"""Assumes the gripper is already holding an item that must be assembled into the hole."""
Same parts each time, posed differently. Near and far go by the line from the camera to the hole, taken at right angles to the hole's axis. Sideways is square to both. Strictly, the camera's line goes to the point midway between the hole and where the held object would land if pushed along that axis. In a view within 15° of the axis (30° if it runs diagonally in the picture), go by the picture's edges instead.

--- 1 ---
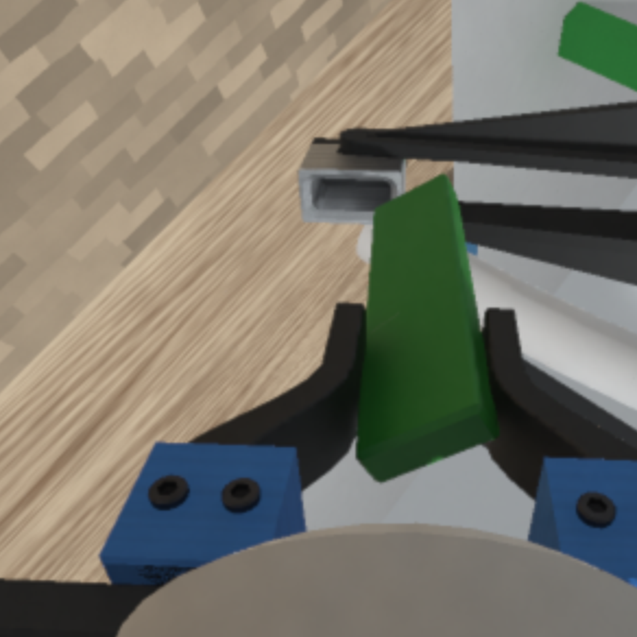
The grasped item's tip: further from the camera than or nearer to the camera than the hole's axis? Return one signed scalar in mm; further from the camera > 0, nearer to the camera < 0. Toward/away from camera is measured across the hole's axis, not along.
-10.2
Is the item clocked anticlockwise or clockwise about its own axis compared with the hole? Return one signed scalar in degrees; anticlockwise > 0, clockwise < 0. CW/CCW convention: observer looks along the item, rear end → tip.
30
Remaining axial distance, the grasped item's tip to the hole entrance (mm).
17.4 mm

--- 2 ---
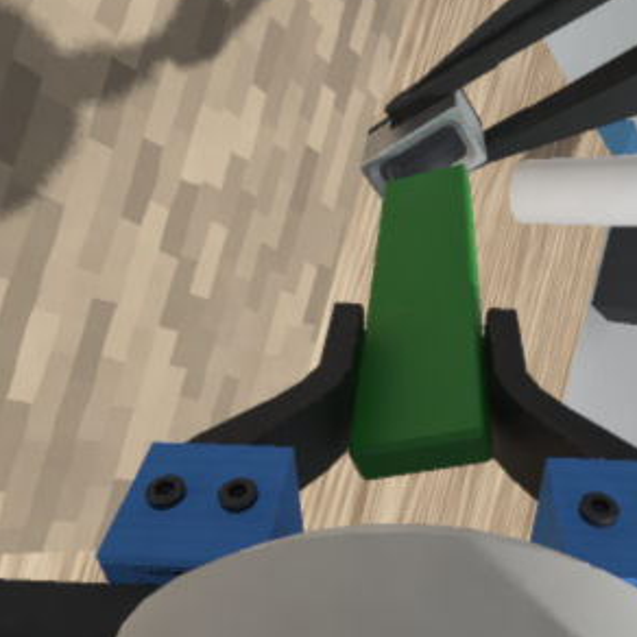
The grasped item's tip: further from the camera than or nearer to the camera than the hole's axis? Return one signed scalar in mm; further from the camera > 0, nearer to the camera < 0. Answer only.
2.5
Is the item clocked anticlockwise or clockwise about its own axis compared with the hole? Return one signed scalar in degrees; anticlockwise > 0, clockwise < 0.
-17
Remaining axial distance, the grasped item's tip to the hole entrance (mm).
6.4 mm

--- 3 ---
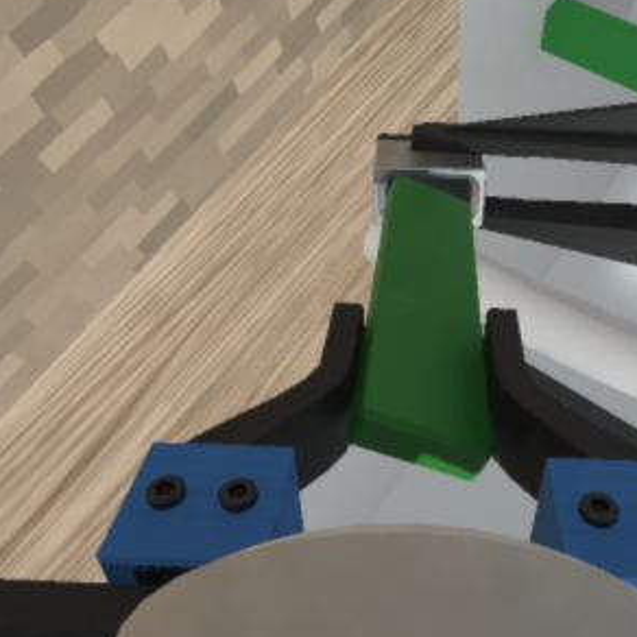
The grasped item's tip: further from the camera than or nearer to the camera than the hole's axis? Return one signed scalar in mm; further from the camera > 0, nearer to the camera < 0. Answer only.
-1.9
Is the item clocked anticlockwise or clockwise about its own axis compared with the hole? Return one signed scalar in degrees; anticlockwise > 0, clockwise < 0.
-21
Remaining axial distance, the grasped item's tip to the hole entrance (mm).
5.4 mm

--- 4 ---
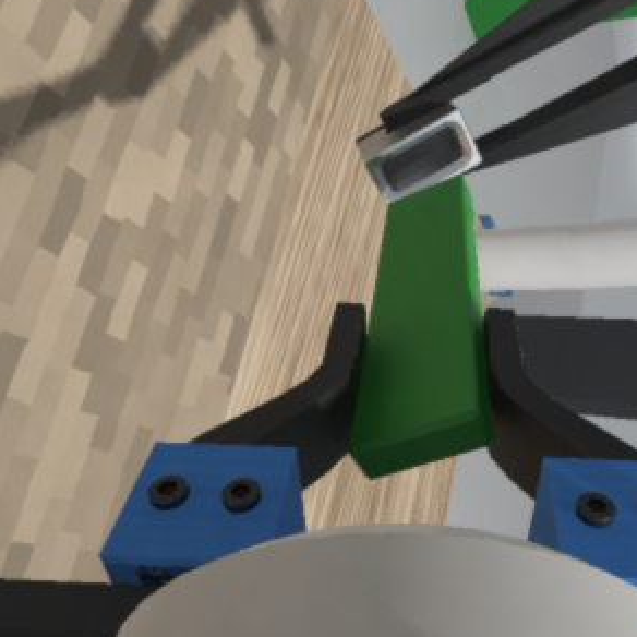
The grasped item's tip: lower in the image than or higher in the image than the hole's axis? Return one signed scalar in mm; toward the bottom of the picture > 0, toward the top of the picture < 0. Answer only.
5.1
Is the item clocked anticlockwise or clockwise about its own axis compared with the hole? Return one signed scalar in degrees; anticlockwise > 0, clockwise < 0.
-2
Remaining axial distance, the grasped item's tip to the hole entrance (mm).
16.4 mm

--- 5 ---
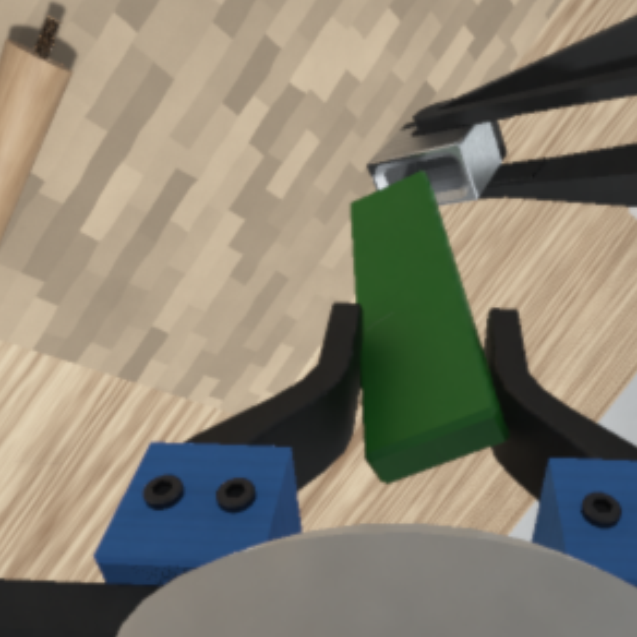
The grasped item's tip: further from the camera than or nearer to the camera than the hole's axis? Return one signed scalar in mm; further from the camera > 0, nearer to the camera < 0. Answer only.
-0.6
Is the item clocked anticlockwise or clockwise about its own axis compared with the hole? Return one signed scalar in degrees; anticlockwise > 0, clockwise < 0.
1
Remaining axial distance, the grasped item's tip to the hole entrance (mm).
13.4 mm
